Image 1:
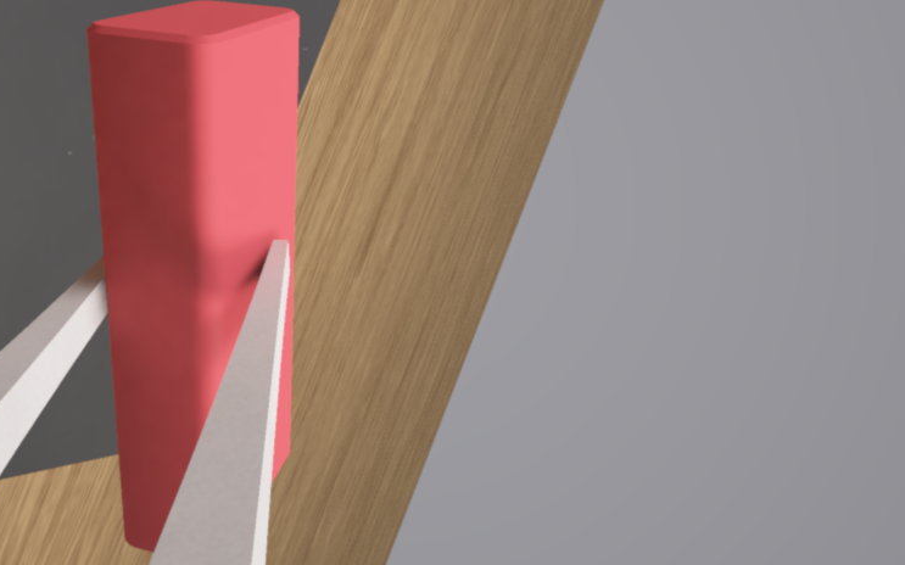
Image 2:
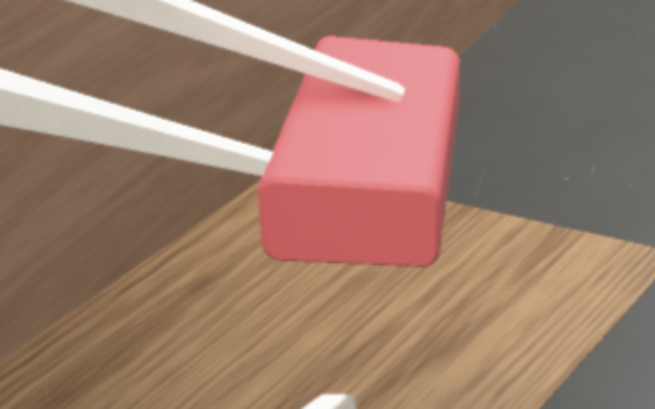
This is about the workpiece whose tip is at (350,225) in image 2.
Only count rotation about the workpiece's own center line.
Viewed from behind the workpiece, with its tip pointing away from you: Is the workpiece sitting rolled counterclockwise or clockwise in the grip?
Clockwise
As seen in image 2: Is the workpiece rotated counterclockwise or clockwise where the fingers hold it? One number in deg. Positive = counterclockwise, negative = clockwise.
15
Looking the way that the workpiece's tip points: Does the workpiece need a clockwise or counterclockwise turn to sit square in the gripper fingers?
Counterclockwise
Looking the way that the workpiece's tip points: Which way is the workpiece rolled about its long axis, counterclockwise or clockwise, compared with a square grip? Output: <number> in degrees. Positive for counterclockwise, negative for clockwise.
-15
